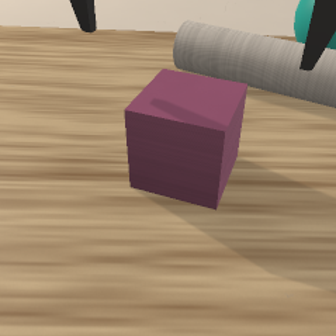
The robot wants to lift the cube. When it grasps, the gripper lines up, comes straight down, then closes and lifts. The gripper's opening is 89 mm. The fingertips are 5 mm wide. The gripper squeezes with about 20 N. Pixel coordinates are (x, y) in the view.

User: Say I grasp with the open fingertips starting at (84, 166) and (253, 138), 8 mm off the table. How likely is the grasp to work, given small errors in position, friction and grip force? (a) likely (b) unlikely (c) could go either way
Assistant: c
